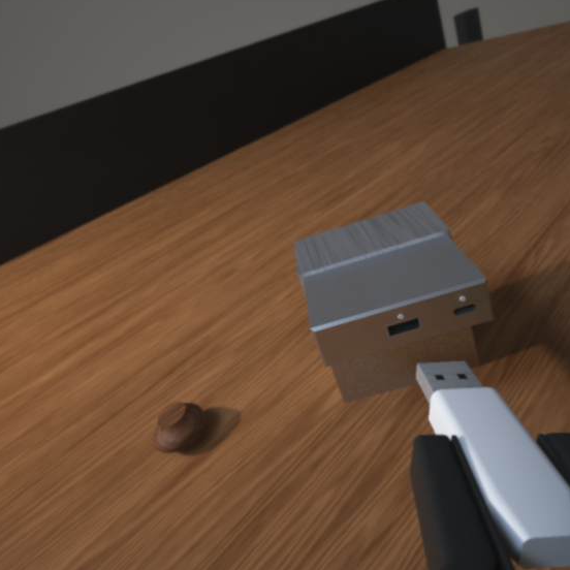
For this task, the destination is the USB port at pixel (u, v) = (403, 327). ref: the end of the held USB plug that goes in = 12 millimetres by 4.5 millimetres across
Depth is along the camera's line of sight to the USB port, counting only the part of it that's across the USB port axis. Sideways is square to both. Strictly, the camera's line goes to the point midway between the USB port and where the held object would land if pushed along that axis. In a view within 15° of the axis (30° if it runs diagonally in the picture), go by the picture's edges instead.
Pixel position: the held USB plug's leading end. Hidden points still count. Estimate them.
(440, 369)
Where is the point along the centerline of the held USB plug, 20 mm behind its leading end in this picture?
(480, 433)
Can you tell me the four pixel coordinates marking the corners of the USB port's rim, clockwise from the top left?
(387, 326), (417, 317), (420, 327), (389, 336)
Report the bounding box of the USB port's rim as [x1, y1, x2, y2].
[387, 317, 420, 336]
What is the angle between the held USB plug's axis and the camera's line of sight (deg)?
42
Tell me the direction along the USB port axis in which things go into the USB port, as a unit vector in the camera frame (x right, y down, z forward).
[-0.02, -0.34, 0.94]
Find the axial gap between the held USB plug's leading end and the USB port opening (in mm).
55.0
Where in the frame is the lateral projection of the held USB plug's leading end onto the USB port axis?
(462, 453)
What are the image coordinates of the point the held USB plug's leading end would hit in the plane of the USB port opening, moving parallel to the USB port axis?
(385, 263)
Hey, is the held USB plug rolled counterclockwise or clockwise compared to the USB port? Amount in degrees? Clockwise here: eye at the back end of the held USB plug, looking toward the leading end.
18° clockwise
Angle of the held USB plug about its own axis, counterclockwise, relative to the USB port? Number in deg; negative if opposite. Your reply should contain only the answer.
-18
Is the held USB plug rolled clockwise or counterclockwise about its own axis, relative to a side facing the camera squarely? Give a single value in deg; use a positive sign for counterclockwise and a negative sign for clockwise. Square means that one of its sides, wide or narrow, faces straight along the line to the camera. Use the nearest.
-31
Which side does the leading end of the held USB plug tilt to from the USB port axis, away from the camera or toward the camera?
away
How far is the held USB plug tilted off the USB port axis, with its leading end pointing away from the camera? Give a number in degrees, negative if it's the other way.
+3
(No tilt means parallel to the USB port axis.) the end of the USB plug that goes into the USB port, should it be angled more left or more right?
right
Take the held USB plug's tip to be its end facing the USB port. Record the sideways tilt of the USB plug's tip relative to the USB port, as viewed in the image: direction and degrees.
Left, 3°
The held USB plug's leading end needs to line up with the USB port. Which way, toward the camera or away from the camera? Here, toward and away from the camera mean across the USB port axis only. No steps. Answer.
away
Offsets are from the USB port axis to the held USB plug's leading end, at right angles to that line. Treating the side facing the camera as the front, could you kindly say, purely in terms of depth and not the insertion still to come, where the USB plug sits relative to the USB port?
In front of it
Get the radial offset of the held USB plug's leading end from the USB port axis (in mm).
29.4
